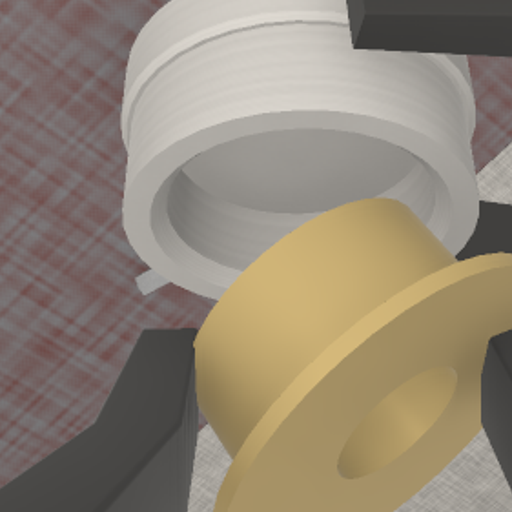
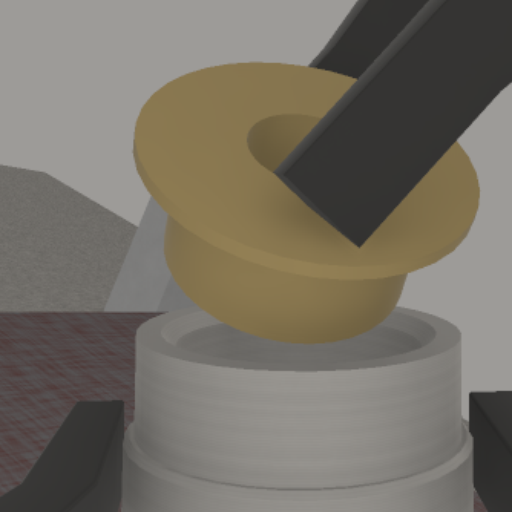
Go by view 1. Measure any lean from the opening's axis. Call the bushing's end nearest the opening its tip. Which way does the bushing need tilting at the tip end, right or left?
Right
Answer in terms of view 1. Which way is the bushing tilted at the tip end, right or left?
Left
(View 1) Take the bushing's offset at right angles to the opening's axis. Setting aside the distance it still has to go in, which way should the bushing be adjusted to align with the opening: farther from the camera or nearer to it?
Nearer
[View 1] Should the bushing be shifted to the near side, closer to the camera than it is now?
Yes
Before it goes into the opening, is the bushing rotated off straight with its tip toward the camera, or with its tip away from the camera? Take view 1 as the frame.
It's rotated with its tip away from the camera.
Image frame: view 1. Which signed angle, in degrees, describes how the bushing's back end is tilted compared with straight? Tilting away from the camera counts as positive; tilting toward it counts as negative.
-3.2°
